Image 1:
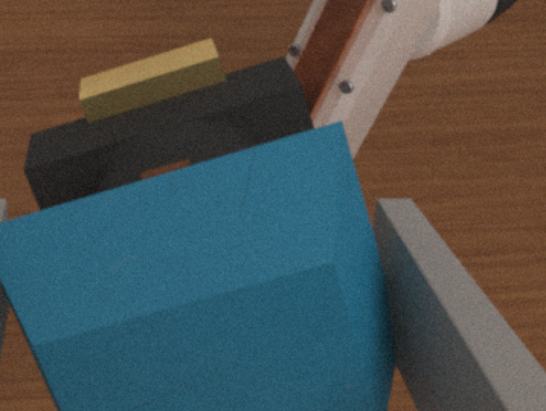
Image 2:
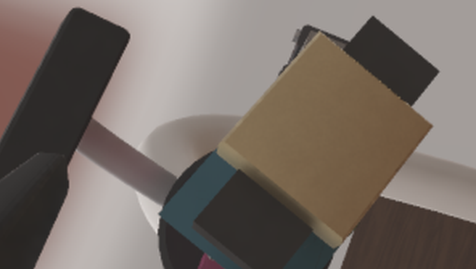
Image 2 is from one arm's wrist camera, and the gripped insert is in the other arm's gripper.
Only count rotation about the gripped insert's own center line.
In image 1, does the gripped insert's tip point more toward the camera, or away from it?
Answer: away
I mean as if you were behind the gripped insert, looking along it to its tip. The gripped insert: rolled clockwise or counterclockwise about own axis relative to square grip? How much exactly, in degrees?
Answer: 19 degrees counterclockwise
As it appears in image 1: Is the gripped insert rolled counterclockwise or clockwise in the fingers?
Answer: counterclockwise
